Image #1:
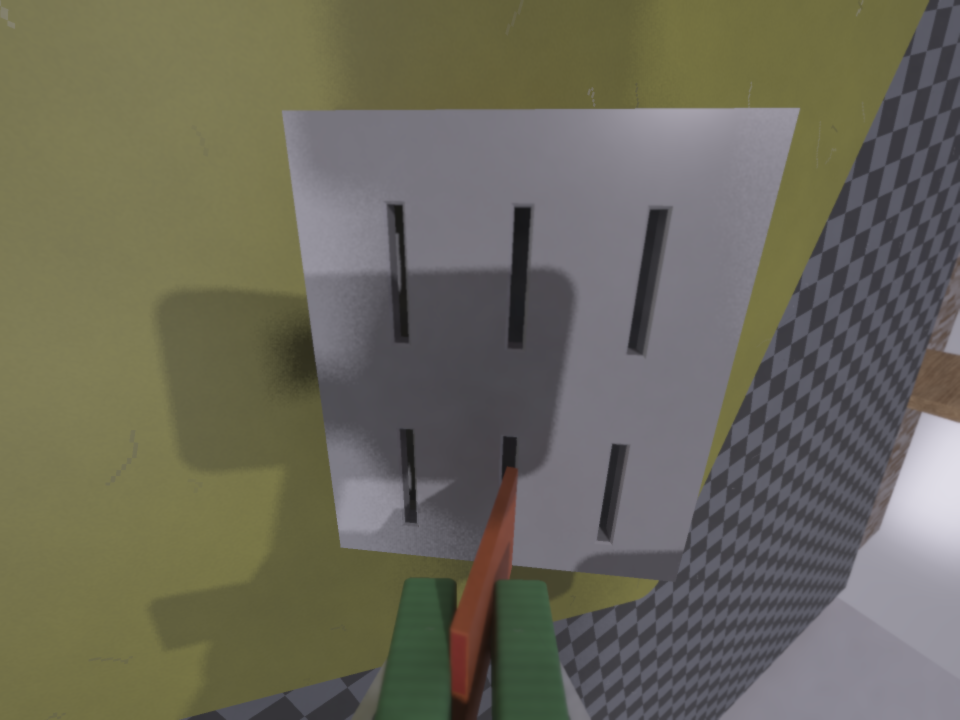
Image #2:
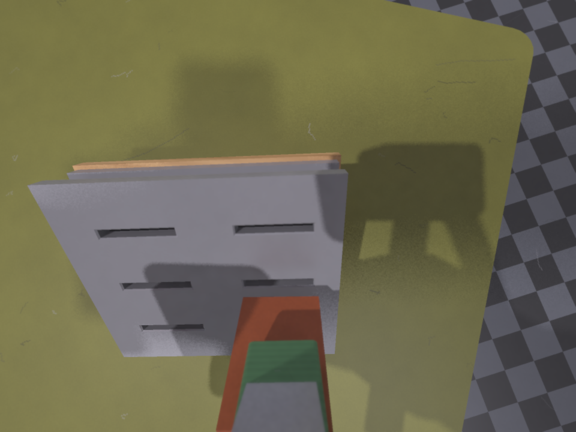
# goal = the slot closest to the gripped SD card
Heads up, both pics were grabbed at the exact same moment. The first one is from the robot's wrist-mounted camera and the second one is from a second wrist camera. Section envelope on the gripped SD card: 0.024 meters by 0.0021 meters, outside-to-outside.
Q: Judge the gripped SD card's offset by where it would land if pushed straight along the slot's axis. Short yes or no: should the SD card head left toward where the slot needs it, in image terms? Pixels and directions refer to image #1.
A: Yes

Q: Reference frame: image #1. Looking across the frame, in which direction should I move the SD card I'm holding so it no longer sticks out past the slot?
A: To the left.

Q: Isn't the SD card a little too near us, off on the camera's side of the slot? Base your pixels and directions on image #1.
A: No

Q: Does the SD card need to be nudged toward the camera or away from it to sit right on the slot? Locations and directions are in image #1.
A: Toward it

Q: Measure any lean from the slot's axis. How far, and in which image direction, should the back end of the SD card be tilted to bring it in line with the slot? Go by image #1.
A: 9.3° to the right

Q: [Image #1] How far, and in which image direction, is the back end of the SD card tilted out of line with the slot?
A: 9.3° to the left
